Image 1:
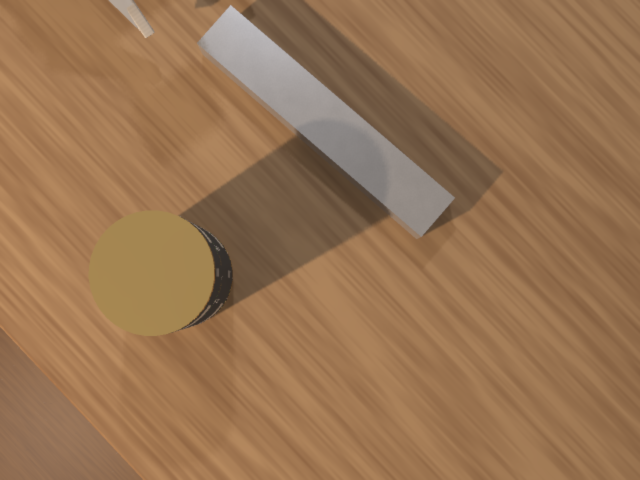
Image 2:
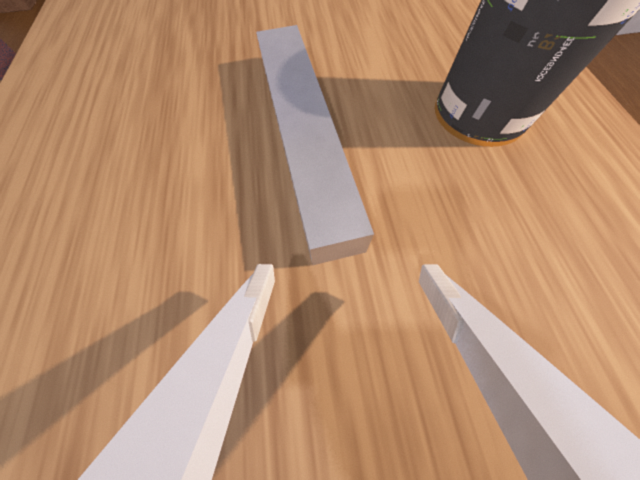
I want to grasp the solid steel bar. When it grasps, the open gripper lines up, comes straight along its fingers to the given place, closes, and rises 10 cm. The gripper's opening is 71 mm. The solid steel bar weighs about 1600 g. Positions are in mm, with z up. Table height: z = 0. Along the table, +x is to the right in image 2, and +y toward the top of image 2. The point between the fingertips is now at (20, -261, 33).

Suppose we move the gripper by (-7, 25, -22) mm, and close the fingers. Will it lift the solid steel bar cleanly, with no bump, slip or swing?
No
